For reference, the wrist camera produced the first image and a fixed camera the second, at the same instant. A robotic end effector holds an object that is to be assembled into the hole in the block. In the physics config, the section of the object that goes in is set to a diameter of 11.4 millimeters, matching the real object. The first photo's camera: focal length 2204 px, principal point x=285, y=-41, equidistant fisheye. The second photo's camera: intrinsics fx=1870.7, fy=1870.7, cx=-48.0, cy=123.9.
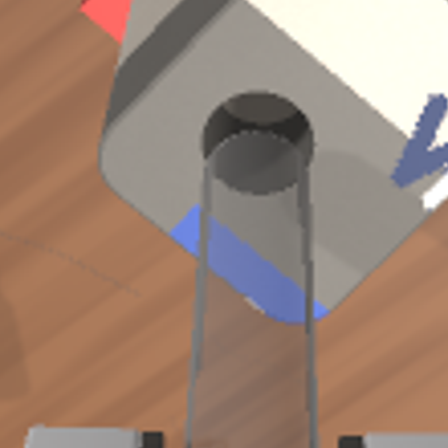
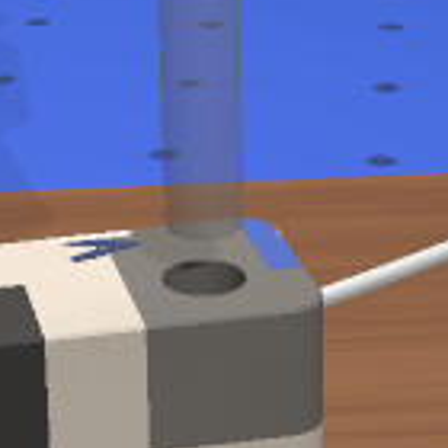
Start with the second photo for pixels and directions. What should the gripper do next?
It's lined up and straight, so push it straight in.
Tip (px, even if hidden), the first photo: x=256, y=176
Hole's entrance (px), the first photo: x=258, y=143
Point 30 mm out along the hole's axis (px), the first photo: x=250, y=265
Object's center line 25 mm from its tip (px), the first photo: x=254, y=285
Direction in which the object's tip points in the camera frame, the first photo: [0.00, -0.33, 0.94]
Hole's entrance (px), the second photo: x=203, y=277
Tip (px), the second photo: x=203, y=227
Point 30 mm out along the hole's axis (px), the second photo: x=200, y=87
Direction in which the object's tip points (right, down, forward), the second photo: [0.07, 0.94, 0.33]
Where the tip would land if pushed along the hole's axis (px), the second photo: x=204, y=277
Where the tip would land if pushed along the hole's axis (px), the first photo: x=258, y=145

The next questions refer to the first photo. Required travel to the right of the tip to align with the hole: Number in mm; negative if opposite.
0.0
